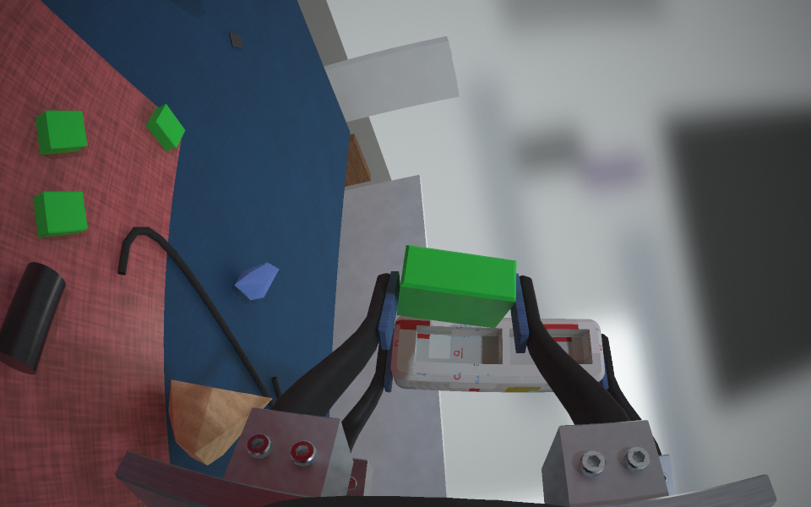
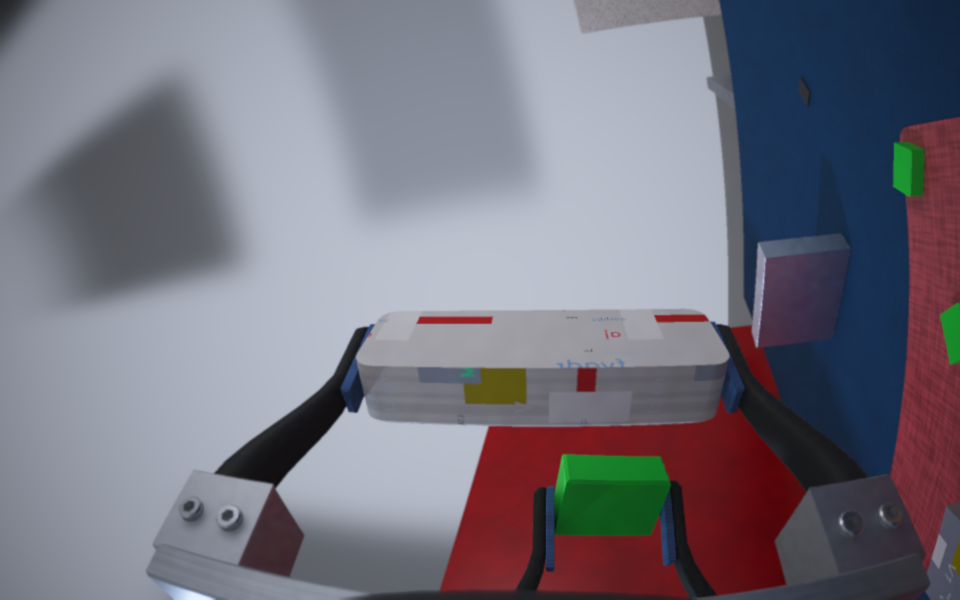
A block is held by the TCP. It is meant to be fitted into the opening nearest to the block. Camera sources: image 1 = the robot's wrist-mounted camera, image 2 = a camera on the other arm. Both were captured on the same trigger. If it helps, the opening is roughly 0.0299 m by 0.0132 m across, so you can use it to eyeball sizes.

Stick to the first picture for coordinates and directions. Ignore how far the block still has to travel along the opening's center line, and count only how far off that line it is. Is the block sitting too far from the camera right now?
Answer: Yes
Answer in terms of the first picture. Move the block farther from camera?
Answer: No
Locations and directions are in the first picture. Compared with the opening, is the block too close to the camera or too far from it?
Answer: Too far
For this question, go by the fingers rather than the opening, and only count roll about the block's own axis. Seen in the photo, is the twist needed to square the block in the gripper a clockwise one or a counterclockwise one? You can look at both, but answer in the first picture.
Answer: It's a counterclockwise twist.
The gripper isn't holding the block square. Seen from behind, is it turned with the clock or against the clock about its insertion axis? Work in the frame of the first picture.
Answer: It's turned with the clock.
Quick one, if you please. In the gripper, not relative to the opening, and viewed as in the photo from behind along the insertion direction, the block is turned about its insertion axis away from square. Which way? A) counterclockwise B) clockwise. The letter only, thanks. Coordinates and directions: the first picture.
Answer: B
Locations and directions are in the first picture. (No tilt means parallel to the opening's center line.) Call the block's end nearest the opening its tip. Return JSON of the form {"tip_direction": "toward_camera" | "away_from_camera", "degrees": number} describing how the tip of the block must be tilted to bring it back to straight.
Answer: {"tip_direction": "toward_camera", "degrees": 2.0}
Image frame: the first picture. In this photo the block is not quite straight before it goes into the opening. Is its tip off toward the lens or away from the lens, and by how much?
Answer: Away from the lens, 2.0°
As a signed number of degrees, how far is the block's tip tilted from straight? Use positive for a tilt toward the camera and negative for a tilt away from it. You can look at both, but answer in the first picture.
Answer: -2.0°
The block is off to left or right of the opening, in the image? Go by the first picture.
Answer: Left
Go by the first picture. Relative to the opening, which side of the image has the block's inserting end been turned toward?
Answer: Left
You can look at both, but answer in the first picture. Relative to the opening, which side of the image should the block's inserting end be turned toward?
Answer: Right
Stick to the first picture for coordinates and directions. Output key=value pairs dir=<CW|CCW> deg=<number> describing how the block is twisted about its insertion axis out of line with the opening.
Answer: dir=CW deg=3.2
